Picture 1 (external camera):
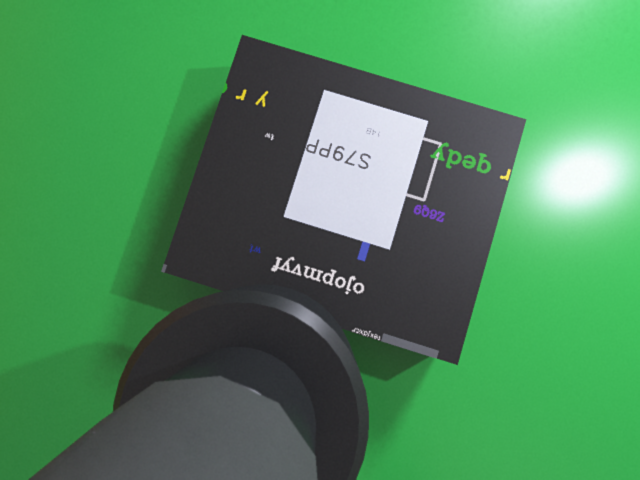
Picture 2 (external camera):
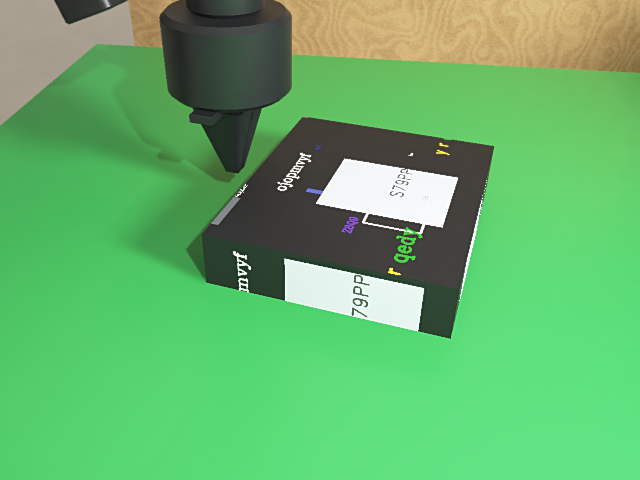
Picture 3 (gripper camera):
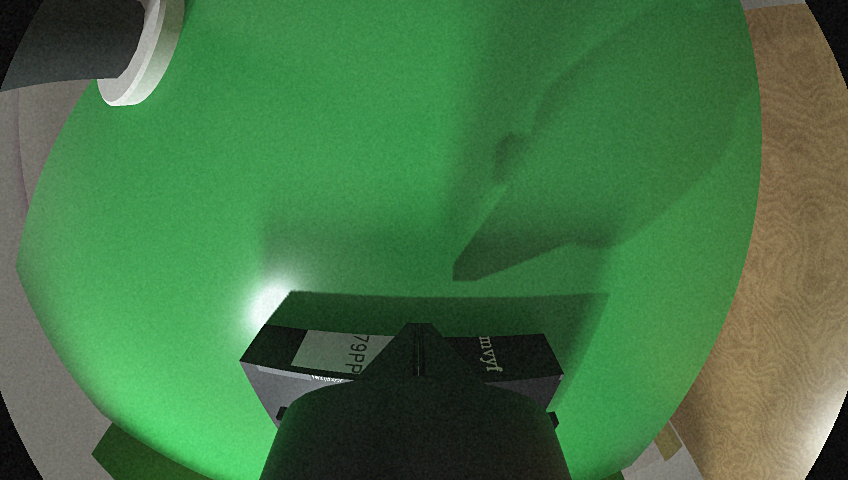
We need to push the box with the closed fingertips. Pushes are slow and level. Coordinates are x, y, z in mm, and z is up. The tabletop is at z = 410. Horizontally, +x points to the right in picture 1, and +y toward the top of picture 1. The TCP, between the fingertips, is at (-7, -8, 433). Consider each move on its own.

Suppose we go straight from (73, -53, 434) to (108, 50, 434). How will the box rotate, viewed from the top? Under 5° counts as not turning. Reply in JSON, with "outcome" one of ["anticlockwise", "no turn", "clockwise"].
{"outcome": "anticlockwise"}

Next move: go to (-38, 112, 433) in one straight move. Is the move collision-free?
No.

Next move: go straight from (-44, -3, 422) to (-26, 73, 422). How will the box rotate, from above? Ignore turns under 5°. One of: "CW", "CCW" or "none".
CW

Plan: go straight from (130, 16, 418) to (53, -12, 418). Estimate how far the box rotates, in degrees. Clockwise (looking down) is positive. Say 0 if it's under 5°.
27

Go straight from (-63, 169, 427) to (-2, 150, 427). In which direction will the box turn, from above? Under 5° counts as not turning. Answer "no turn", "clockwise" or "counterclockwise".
clockwise

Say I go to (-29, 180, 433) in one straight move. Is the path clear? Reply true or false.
false

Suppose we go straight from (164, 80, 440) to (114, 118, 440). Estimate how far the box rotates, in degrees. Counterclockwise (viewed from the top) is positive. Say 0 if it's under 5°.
11

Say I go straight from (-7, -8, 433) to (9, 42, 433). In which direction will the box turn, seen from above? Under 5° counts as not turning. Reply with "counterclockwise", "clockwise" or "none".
none

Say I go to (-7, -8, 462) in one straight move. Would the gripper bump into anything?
No

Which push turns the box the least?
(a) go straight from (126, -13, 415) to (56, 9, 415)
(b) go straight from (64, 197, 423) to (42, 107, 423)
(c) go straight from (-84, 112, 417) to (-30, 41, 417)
(b)

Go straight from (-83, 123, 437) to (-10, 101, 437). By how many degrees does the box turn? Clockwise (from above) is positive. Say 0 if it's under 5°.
0

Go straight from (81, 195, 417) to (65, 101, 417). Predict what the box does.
It slides, and turns clockwise by about 10° (seen from above).

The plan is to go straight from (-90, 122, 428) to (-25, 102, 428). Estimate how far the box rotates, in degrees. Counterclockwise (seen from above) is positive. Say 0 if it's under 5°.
0

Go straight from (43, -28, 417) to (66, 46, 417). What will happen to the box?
It slides, and turns counterclockwise by about 15° (seen from above).

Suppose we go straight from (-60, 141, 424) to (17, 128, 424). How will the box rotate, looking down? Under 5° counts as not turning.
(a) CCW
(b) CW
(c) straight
b

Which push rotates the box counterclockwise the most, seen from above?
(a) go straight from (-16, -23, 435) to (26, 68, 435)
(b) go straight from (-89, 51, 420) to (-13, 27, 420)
(b)

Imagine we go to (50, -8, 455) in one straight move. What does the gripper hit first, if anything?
Nothing
